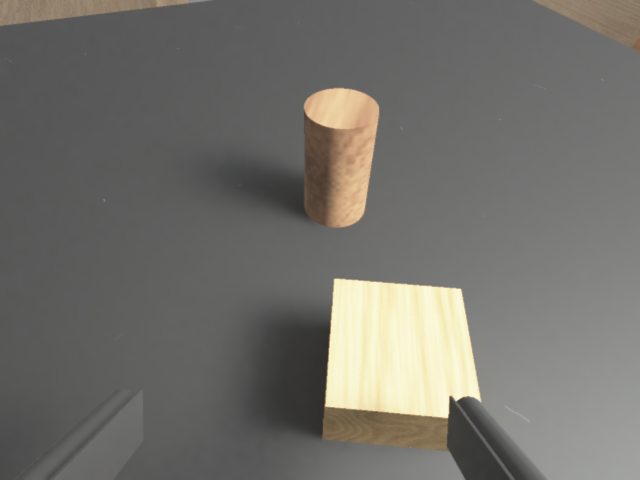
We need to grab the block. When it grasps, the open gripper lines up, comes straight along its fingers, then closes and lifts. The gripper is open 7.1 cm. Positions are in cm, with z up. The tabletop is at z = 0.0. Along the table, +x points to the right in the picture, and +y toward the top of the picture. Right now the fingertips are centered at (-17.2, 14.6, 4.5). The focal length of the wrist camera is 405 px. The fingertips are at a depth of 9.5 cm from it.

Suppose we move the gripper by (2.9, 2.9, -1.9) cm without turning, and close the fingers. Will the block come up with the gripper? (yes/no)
yes
